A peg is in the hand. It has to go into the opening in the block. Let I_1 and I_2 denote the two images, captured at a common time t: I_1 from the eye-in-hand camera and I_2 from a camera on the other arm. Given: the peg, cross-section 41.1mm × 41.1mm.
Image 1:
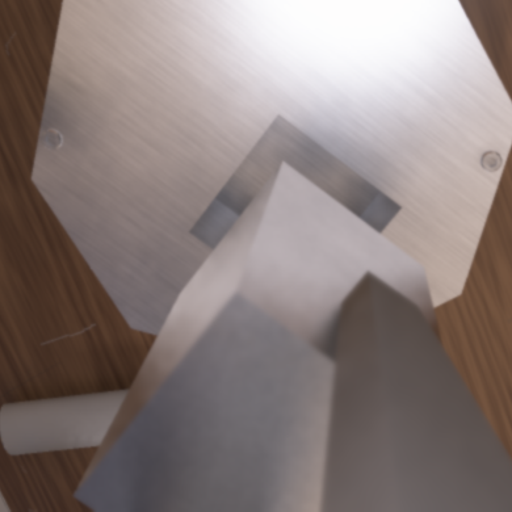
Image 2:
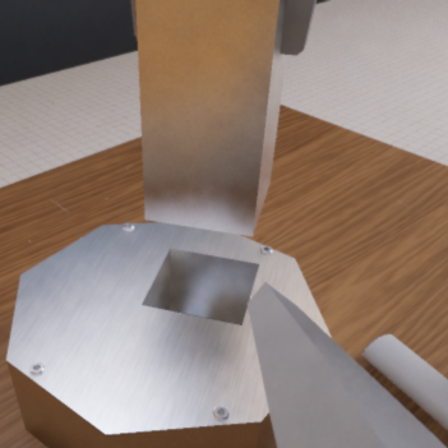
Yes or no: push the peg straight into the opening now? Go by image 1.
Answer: No. Shift the peg 5 mm left and 2 mm to the near side. Then guide it straight in.
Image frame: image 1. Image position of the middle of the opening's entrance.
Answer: [294, 219]
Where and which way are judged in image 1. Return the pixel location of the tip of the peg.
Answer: [300, 280]
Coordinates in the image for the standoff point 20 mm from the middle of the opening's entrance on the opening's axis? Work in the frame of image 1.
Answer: [288, 242]
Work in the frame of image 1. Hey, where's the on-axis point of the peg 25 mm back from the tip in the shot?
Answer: [293, 321]
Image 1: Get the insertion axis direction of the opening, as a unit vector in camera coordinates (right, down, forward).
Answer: [0.07, -0.27, 0.96]
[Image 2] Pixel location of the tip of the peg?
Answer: [210, 200]
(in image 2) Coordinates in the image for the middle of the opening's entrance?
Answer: [203, 283]
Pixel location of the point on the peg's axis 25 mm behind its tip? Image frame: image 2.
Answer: [213, 140]
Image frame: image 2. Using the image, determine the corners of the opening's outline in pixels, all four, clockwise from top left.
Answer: [170, 248], [259, 264], [242, 325], [141, 305]
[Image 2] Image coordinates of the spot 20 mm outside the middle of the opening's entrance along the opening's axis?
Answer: [205, 246]
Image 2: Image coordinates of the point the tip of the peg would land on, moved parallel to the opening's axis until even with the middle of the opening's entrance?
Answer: [205, 276]
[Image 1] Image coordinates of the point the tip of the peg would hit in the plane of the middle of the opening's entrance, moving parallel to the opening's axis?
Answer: [308, 230]
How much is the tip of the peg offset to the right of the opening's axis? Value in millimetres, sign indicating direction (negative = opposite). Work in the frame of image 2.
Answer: 1
